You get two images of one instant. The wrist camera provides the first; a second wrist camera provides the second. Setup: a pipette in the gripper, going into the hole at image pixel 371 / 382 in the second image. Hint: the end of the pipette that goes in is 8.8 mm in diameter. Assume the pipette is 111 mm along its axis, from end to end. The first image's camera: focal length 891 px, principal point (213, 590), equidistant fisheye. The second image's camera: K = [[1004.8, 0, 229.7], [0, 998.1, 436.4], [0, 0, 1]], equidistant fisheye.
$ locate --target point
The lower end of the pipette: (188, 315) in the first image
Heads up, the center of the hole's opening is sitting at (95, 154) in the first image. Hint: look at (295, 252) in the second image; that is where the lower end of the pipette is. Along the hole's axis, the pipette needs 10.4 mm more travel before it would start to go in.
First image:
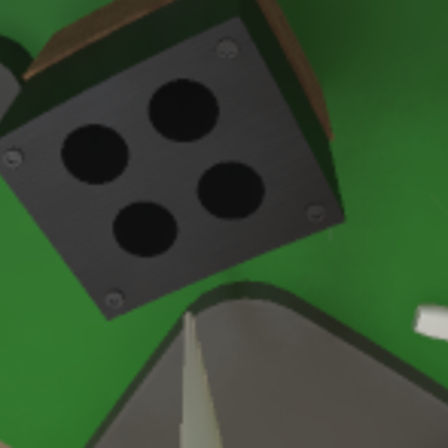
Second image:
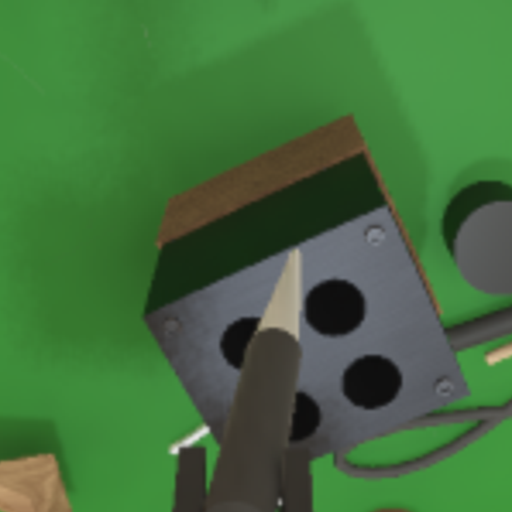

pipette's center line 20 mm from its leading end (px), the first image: (193, 364)
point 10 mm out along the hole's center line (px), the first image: (88, 172)
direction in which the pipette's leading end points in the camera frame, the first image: [-0.07, -0.77, 0.63]
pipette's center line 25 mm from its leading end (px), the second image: (287, 292)
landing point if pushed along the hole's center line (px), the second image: (294, 237)
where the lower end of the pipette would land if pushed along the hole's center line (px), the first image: (190, 292)

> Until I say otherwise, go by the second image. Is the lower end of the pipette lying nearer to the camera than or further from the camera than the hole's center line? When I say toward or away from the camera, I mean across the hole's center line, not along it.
nearer

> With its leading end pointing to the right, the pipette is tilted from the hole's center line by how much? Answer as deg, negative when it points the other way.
6

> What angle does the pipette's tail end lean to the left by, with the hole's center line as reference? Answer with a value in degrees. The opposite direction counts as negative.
6
